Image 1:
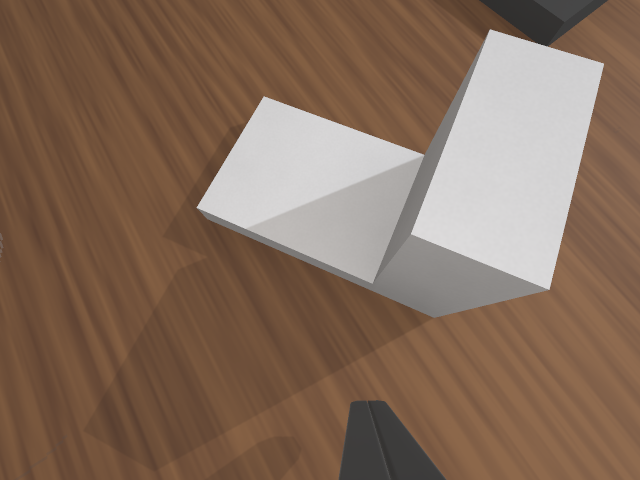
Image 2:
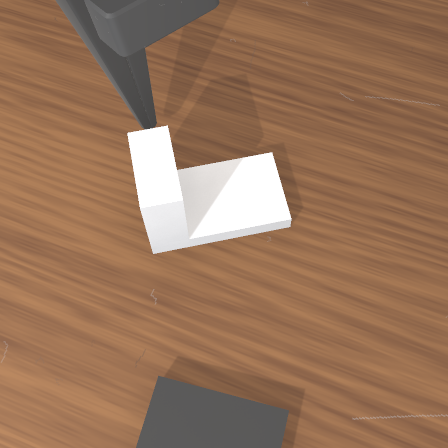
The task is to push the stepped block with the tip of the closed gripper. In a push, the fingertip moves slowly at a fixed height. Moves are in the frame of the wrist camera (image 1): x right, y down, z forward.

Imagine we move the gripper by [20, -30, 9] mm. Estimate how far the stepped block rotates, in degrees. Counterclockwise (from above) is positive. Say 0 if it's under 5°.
8
